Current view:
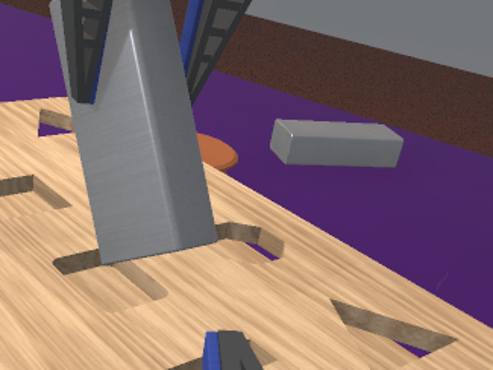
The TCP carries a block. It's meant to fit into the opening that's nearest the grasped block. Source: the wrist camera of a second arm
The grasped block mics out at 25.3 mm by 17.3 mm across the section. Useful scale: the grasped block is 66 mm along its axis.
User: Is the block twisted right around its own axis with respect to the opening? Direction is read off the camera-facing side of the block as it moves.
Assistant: yes

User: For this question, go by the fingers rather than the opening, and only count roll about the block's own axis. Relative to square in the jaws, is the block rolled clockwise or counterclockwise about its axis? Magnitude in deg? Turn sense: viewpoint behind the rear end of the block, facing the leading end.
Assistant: counterclockwise, 25°

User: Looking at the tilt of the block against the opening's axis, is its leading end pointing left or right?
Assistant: right

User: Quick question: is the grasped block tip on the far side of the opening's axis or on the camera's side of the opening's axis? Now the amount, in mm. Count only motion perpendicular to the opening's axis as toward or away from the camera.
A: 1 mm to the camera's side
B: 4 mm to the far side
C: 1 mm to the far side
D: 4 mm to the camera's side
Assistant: D

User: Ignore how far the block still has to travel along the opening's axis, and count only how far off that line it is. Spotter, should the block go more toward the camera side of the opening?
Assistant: No

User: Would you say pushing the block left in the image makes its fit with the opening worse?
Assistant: No

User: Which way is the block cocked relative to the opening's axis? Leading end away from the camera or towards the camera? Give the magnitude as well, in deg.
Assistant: towards, 28°

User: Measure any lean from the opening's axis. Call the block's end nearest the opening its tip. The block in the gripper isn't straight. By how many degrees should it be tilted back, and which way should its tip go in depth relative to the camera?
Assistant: 28°, tip away from the camera

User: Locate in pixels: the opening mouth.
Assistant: (109, 277)

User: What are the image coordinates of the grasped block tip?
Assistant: (159, 254)

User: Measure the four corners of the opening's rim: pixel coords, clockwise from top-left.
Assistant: (47, 260), (112, 245), (173, 295), (106, 315)

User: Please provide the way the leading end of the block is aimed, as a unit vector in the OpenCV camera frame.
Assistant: [0.20, 0.98, 0.02]

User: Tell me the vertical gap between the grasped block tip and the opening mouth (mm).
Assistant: 11 mm

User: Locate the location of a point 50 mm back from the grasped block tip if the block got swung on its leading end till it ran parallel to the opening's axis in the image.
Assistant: (189, 48)

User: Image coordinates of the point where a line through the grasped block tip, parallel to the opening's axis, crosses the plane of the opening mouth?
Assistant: (154, 290)

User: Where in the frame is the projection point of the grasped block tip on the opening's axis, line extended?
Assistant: (113, 241)
